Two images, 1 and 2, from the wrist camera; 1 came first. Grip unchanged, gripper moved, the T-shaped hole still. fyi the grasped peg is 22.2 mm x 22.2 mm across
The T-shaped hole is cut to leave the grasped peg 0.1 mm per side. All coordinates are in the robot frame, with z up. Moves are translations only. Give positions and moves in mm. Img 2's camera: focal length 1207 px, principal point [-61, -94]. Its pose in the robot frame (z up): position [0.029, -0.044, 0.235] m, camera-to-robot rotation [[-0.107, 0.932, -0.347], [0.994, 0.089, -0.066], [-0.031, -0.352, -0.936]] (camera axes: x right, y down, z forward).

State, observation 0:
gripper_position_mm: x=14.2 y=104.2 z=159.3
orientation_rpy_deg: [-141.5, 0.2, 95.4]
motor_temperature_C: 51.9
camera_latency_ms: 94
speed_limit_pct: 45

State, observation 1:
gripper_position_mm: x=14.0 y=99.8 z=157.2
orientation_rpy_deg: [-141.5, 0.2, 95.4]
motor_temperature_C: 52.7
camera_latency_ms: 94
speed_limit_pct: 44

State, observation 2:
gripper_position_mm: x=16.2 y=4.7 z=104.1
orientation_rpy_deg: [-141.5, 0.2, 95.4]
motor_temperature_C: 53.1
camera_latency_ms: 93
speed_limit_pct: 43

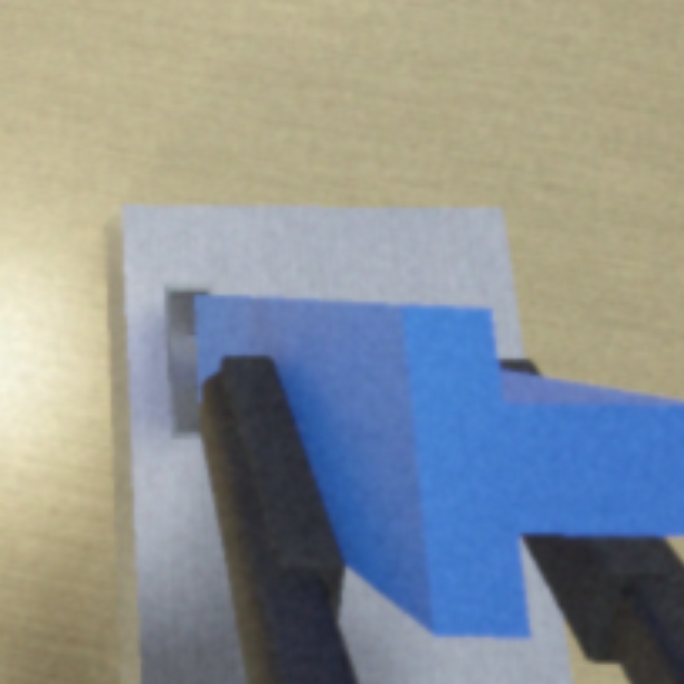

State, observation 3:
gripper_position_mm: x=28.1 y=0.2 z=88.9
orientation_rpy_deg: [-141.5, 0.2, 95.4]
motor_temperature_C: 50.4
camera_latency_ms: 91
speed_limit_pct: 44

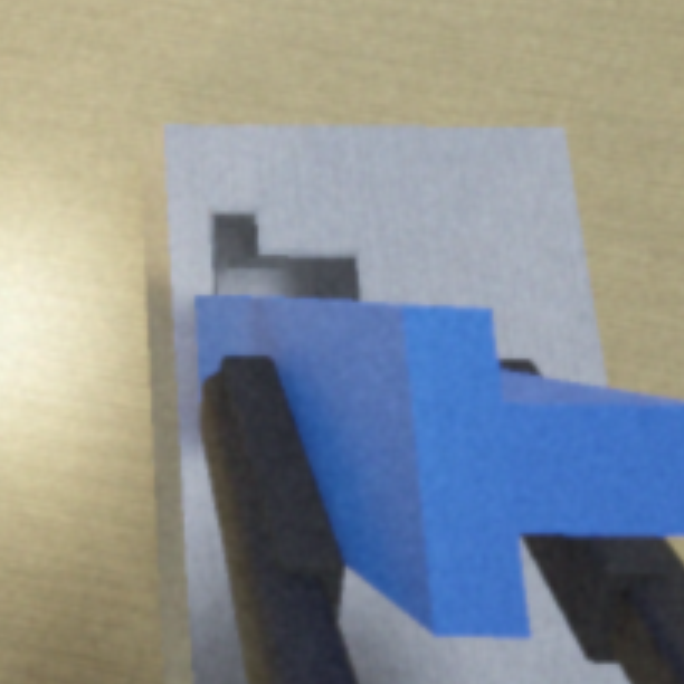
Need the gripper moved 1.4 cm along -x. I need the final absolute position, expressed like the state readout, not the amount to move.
x=14.1 y=0.2 z=88.9

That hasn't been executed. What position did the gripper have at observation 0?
x=14.2 y=104.2 z=159.3
